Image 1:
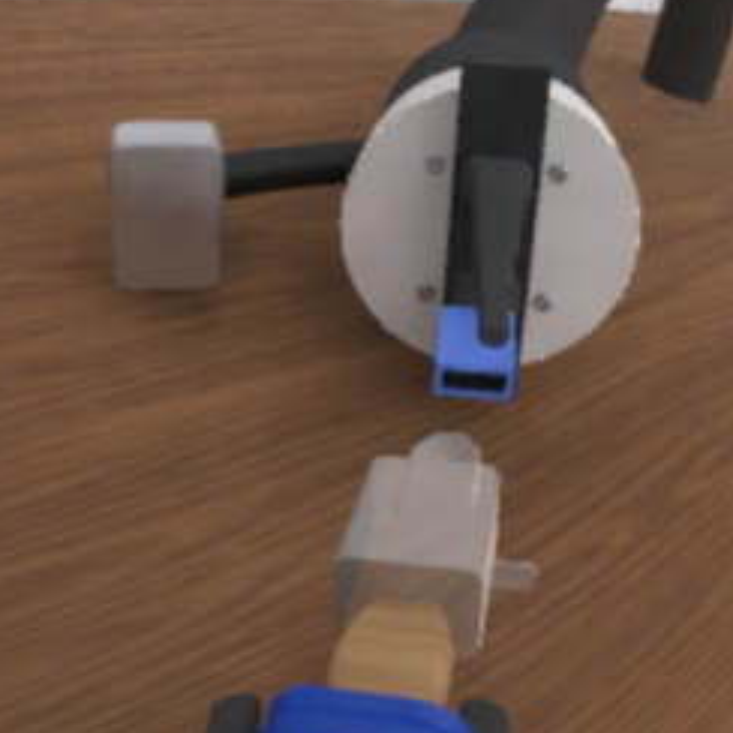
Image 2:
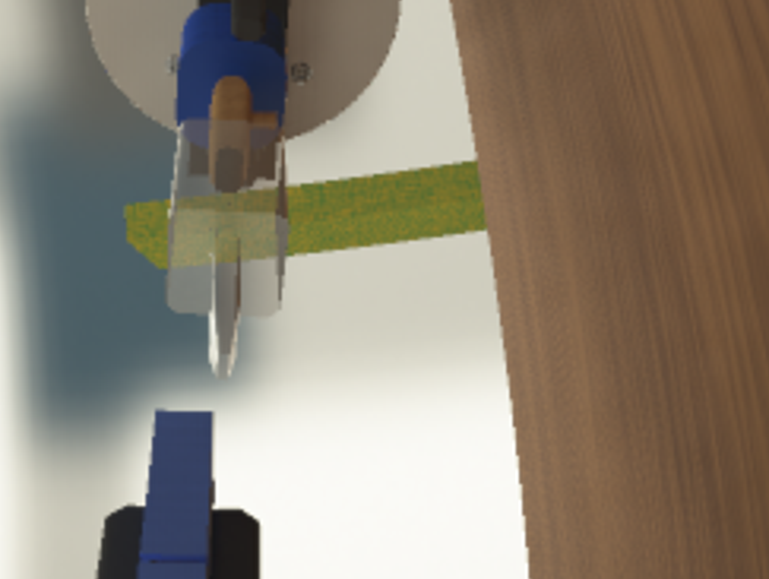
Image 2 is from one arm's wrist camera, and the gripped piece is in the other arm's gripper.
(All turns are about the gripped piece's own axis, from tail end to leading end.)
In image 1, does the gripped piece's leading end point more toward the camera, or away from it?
away
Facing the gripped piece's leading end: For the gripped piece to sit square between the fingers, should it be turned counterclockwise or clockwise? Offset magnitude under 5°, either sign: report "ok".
ok
